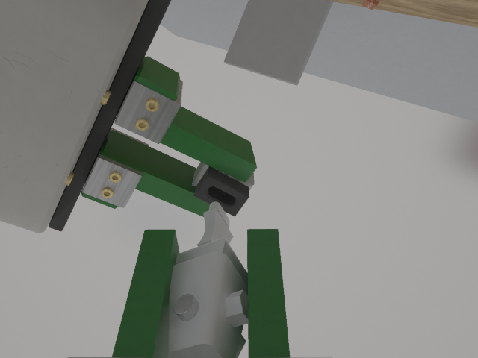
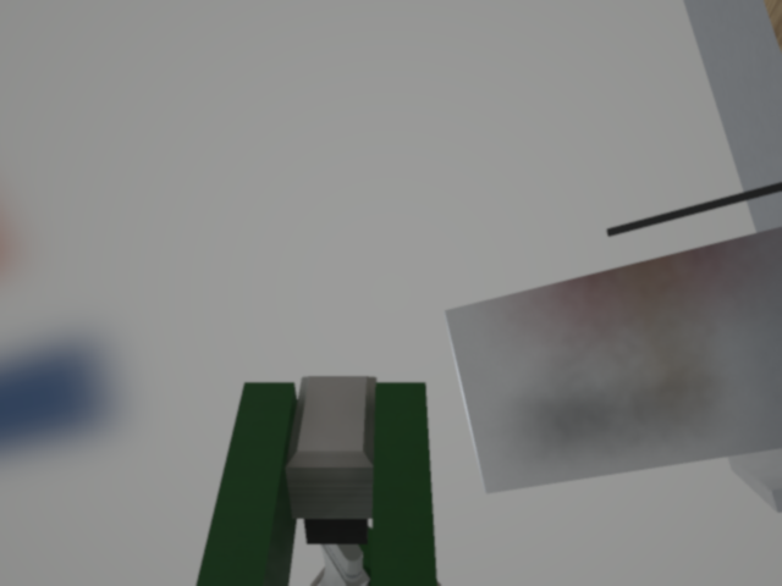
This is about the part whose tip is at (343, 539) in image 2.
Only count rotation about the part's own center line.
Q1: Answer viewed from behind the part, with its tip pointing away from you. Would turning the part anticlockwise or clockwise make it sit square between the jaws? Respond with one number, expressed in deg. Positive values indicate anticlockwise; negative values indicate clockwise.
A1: -25
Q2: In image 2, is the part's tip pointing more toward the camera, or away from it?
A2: toward
